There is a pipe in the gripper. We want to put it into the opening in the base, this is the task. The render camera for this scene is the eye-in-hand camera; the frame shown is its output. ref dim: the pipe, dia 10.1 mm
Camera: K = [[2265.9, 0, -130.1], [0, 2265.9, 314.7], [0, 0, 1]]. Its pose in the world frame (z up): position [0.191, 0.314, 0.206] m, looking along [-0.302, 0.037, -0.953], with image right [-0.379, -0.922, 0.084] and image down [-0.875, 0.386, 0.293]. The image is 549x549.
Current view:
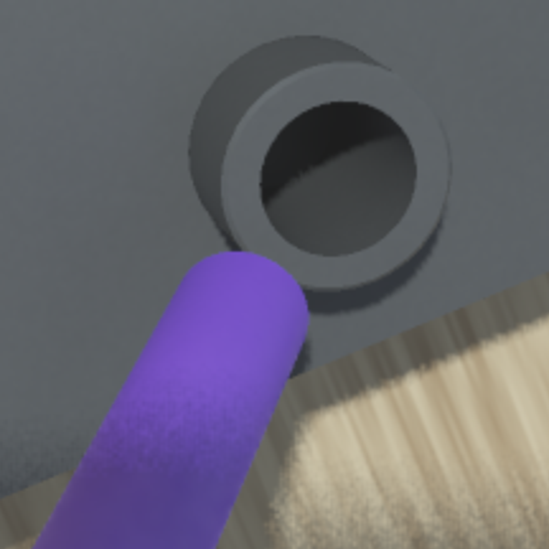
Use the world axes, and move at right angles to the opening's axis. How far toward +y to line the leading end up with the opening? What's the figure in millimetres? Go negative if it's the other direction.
-10.7
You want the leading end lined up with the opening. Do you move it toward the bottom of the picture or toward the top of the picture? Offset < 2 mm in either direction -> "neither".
up
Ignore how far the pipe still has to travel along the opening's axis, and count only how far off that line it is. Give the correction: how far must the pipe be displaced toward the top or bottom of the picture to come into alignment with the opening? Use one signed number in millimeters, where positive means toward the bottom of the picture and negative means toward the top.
-9.3 mm
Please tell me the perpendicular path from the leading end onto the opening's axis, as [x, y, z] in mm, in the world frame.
[5.7, -10.7, 0.0]
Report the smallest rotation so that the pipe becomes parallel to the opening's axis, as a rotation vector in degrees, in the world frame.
[27, 0, 0]
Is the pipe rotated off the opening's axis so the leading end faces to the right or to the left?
right
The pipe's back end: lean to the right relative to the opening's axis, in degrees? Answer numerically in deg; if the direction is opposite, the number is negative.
-25.1
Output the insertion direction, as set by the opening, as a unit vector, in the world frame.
[0.00, 0.00, -1.00]
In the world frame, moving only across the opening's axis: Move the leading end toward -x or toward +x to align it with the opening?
+x
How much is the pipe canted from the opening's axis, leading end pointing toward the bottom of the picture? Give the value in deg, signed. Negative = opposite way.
-9.5
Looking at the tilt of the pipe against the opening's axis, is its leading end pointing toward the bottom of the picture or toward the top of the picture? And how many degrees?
up, 9.5°
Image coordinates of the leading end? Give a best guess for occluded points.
[241, 313]
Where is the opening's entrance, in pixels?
[338, 179]
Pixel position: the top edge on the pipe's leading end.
[242, 251]
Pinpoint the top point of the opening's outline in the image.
[343, 101]
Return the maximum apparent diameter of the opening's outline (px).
162 px
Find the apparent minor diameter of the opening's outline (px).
149 px
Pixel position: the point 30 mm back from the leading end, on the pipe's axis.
[142, 514]
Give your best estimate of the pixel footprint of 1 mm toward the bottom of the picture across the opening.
12.9
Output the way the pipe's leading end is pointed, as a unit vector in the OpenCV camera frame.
[0.35, -0.43, 0.83]
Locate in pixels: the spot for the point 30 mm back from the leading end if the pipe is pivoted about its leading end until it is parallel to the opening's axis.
[356, 453]
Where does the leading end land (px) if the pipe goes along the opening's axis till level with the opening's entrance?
[231, 300]
